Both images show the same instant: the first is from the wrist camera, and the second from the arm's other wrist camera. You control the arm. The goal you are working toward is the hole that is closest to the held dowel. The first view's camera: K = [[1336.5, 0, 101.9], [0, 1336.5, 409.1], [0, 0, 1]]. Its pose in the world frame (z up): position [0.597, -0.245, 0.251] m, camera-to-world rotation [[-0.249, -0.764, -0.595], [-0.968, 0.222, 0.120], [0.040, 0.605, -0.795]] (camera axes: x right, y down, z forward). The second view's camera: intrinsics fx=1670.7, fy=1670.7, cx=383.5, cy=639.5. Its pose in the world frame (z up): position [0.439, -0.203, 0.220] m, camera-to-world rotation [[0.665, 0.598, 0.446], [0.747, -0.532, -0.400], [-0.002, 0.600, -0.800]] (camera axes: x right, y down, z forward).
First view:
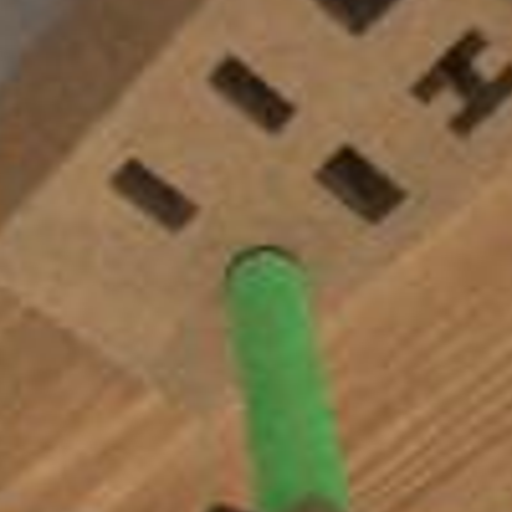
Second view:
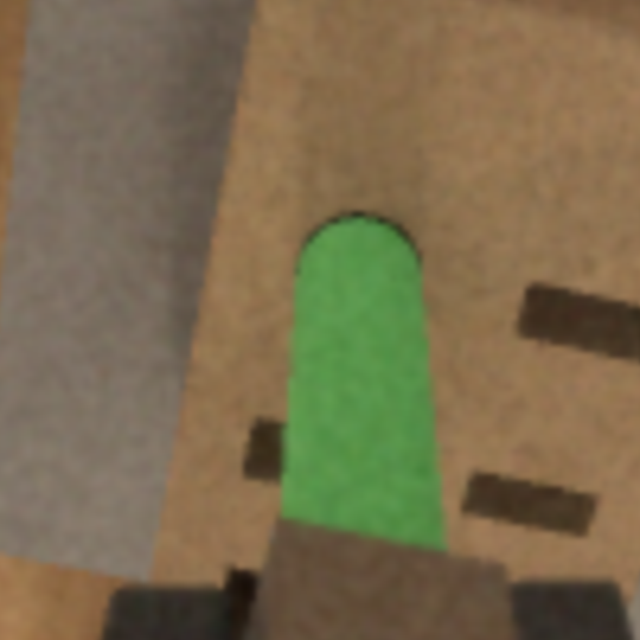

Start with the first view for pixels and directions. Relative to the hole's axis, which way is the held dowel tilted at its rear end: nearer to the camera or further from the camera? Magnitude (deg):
1° further
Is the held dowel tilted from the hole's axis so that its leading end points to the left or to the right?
Right
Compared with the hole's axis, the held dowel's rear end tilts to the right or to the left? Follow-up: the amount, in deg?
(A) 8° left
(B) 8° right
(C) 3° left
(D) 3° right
C
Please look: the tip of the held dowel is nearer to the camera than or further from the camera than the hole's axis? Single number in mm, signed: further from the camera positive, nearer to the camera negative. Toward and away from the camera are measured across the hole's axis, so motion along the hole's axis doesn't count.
0
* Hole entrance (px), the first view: (262, 278)
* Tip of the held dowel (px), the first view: (263, 283)
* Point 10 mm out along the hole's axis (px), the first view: (271, 315)
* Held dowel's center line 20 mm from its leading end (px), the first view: (277, 363)
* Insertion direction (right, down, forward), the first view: [-0.04, -0.61, 0.79]
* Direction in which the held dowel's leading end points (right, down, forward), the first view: [0.00, -0.63, 0.78]
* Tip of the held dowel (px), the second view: (358, 279)
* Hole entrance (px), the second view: (359, 273)
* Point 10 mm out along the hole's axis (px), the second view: (357, 322)
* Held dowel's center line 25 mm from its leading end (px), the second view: (360, 403)
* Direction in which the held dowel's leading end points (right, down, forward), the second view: [-0.02, -0.57, 0.82]
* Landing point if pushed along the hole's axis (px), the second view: (358, 273)
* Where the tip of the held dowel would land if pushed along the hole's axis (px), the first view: (262, 278)
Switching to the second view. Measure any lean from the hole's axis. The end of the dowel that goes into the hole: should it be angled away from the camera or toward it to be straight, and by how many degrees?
Toward the camera, 2°
